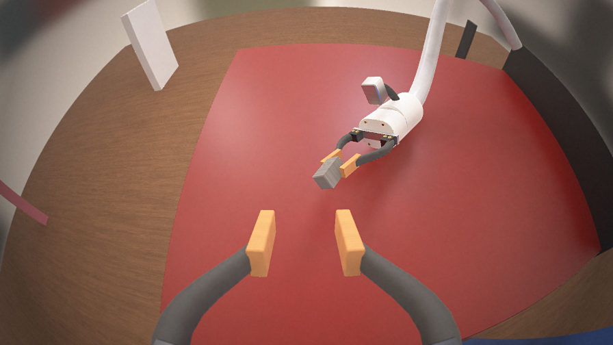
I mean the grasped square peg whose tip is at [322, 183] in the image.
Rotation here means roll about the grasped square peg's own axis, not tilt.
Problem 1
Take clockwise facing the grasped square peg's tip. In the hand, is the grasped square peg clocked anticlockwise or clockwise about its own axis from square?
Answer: Anticlockwise
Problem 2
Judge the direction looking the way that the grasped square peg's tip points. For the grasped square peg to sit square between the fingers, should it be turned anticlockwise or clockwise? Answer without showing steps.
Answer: Anticlockwise
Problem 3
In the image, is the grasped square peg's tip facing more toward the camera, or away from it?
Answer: Toward
